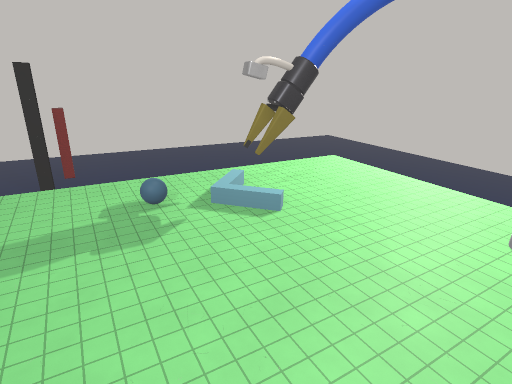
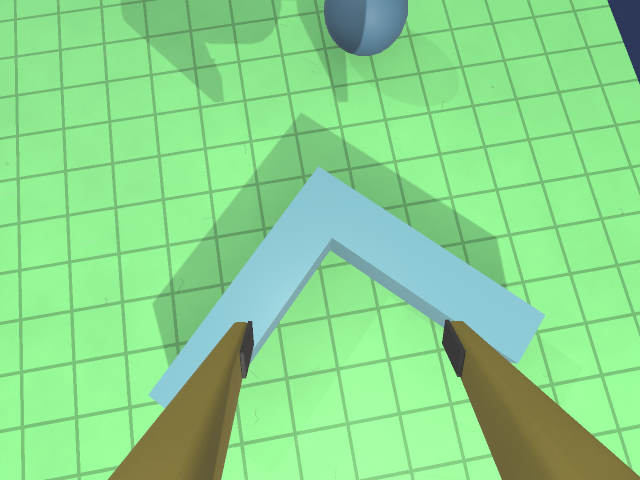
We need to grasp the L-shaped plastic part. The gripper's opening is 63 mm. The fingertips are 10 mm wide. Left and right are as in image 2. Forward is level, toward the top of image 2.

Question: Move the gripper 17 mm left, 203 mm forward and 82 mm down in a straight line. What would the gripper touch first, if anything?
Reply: The ball
